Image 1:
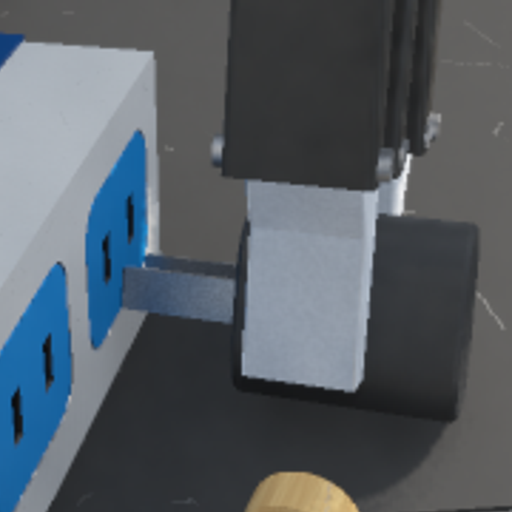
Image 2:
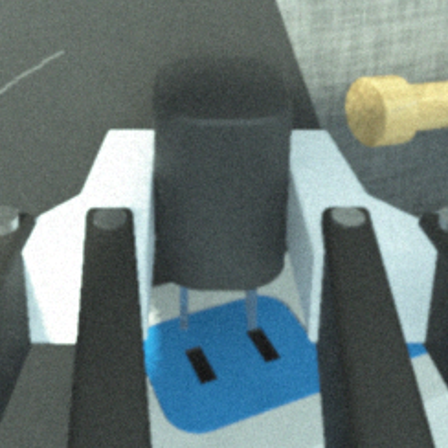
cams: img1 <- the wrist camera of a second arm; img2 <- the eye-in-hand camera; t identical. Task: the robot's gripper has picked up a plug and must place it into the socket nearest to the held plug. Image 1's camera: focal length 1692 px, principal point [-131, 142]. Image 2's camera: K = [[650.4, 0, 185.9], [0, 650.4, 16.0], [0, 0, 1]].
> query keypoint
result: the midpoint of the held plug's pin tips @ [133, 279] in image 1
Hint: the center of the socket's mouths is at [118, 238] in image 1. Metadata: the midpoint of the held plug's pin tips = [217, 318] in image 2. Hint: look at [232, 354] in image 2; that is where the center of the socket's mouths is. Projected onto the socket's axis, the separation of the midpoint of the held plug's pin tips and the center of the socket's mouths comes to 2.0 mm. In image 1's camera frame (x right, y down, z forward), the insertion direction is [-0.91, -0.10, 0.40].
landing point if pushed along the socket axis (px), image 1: [120, 278]
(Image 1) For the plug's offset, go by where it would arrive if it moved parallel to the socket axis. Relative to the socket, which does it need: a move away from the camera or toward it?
toward
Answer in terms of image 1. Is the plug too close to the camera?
No.
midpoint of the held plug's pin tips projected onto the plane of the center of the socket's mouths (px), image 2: [216, 327]
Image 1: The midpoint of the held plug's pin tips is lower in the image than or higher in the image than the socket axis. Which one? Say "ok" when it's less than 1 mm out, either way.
lower
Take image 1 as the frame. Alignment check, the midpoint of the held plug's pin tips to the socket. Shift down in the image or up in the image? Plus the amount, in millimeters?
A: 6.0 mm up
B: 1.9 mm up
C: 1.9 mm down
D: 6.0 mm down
A
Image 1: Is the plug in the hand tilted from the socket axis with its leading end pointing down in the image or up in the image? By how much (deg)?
0°
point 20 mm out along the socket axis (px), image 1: [250, 254]
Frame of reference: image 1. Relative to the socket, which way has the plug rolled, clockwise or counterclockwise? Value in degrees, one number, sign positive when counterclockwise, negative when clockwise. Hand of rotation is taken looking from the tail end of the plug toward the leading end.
-22
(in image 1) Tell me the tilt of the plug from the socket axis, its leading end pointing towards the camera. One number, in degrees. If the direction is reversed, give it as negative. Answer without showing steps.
0
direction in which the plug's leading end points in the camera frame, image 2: [0.00, 0.95, 0.30]
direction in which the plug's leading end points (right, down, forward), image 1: [-0.92, -0.09, 0.39]
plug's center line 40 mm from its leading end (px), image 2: [220, 131]
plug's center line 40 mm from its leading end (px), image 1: [404, 314]
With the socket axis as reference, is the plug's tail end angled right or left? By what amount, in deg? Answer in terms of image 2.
left, 1°
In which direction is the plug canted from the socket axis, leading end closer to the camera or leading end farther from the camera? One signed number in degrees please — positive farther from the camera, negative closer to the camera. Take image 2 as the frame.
0
